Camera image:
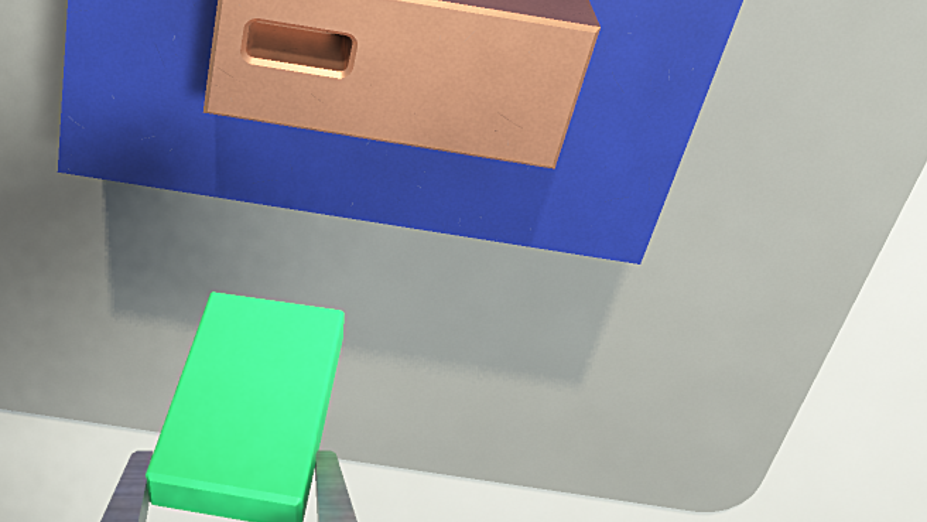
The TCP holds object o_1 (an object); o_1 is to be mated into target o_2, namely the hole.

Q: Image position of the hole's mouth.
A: (298,48)
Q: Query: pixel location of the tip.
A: (277,313)
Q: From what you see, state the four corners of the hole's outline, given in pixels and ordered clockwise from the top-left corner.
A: (249,21), (354,38), (346,75), (244,58)
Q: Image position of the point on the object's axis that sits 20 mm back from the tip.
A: (247,418)
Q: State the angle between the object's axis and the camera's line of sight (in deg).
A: 46
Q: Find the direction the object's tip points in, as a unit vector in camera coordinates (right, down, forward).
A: [0.20, -0.59, 0.78]
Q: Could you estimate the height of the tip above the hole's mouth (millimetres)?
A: 89.0
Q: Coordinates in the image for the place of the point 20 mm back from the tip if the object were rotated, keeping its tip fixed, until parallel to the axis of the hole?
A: (268,408)
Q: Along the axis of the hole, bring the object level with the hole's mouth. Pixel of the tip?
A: (301,50)
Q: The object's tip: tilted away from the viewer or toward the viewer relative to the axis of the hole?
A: Toward
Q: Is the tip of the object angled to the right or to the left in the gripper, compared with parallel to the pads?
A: Right
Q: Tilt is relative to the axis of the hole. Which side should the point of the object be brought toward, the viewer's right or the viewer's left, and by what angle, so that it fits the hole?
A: The viewer's left, 8°
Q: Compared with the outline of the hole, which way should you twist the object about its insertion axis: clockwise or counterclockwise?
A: Twist it clockwise.
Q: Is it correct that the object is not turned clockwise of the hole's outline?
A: Yes
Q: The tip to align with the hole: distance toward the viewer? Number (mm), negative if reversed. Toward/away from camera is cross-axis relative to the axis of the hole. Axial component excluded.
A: +0.4
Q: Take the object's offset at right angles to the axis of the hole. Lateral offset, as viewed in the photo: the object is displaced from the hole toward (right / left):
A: Right
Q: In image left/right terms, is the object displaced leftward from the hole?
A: No
